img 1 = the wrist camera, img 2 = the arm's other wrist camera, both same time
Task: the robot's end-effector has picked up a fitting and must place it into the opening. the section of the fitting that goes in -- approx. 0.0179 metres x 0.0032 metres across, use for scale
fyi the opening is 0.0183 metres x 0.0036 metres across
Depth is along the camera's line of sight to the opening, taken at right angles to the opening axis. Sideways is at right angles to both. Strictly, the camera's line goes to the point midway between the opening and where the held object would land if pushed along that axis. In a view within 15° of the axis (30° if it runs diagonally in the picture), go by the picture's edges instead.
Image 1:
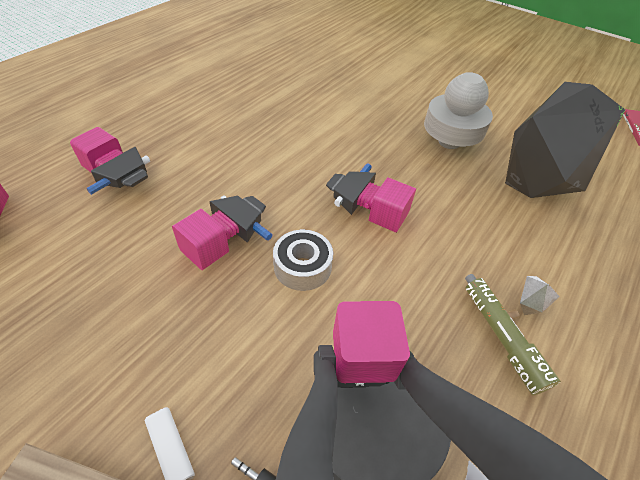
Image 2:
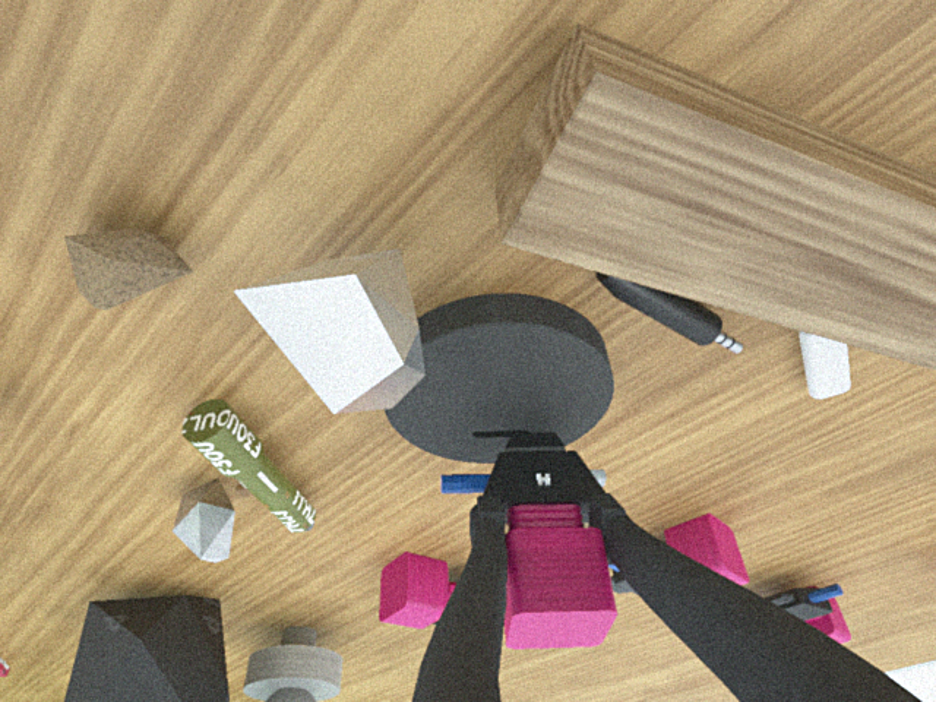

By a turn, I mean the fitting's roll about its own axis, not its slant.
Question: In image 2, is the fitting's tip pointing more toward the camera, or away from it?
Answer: Away
